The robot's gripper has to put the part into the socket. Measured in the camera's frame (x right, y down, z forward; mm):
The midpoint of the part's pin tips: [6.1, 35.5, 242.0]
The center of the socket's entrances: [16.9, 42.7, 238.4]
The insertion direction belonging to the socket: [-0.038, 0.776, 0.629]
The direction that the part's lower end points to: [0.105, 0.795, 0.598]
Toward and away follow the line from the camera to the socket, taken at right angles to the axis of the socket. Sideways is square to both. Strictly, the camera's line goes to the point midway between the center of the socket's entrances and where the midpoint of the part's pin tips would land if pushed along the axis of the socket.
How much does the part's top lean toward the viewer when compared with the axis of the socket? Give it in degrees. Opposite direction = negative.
-1

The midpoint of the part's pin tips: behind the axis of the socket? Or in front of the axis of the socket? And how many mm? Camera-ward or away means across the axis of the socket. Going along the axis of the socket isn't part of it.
6 mm behind

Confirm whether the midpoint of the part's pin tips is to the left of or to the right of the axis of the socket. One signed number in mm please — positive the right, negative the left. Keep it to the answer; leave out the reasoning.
-12

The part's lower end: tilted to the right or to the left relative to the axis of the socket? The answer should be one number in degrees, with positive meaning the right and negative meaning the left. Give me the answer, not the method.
8
